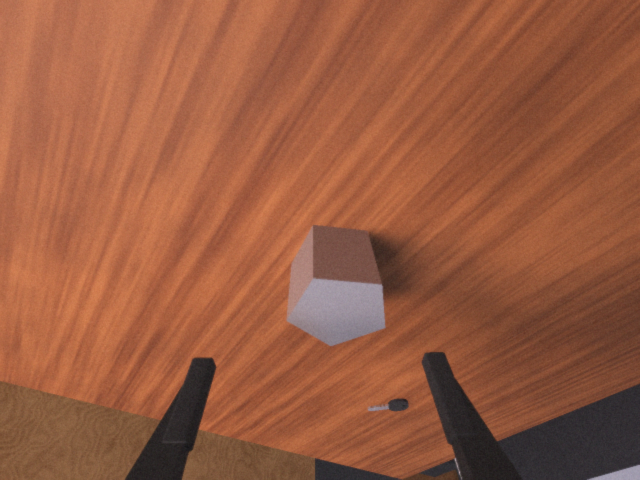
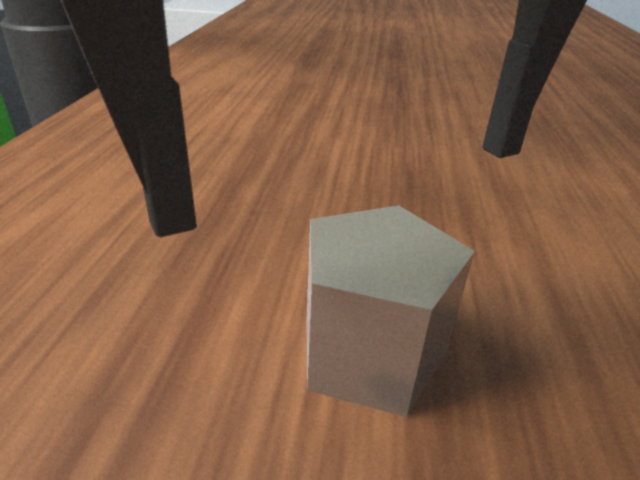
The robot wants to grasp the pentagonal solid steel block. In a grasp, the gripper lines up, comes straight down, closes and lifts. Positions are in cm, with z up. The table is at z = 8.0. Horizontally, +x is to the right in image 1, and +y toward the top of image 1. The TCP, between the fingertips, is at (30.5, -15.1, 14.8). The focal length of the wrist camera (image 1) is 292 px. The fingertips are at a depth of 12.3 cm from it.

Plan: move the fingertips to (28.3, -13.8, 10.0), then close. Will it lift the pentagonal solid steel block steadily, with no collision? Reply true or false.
false

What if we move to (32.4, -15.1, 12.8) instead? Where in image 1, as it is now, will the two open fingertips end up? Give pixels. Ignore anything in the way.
(267, 323) and (449, 319)

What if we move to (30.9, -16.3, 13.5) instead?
(236, 350) and (417, 345)

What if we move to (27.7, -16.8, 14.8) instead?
(161, 384) and (354, 379)

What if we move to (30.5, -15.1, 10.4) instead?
(237, 287) and (397, 284)

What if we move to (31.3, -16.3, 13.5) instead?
(244, 350) and (425, 346)

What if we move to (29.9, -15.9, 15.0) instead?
(203, 377) and (406, 372)

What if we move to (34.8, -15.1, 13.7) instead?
(317, 337) and (508, 332)
